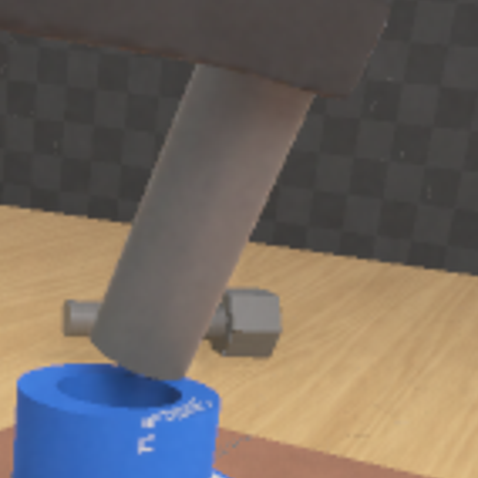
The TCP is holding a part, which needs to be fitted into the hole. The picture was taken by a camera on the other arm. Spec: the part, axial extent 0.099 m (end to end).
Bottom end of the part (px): [138, 352]
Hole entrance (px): [119, 389]
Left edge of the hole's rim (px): [56, 383]
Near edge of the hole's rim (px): [117, 407]
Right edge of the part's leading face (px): [186, 372]
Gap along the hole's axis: 3 mm
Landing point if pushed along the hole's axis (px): [136, 370]
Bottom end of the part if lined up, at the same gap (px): [121, 371]
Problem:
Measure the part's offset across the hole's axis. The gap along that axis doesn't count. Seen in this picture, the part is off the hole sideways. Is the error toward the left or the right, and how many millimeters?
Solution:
Toward the right, 2 mm
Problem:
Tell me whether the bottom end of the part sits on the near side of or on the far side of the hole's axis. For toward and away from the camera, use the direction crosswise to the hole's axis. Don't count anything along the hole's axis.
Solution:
Far side
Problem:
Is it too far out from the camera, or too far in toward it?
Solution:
Too far out from the camera, 12 mm.
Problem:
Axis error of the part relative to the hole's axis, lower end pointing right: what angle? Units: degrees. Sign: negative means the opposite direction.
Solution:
-17
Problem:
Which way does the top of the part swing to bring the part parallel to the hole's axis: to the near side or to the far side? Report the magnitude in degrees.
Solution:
Far side, 8°
